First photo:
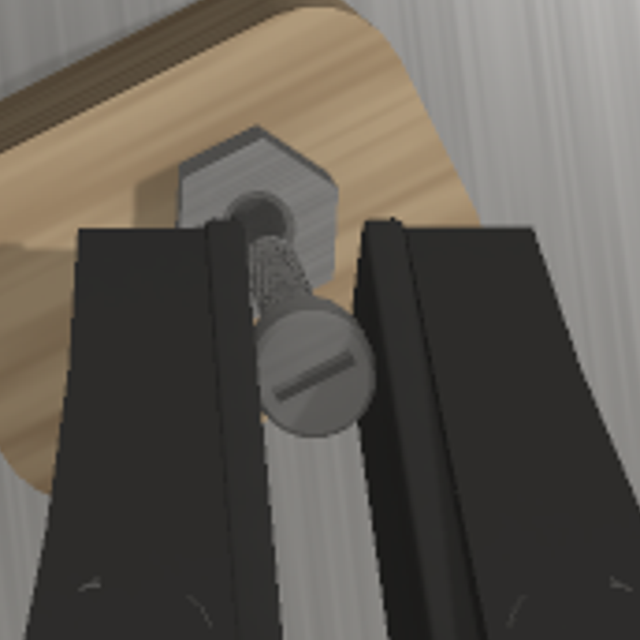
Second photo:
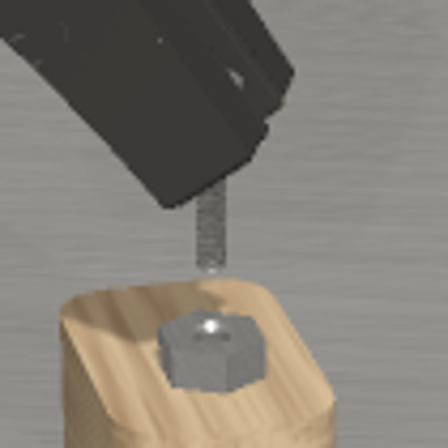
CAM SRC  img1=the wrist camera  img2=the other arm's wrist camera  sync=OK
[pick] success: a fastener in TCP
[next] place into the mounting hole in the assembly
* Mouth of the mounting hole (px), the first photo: [258, 228]
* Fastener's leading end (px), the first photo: [270, 261]
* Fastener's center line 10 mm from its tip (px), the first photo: [291, 316]
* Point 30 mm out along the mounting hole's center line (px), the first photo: [326, 407]
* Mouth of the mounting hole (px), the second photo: [212, 332]
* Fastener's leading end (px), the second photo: [211, 265]
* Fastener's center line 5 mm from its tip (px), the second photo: [211, 216]
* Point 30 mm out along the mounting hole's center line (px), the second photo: [210, 35]
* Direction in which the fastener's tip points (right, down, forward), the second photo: [-0.03, 0.86, 0.51]
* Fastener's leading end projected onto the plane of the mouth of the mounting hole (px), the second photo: [211, 332]
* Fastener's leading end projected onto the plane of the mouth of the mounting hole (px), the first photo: [258, 229]
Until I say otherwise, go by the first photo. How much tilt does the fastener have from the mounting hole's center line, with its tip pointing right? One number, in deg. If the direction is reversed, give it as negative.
0
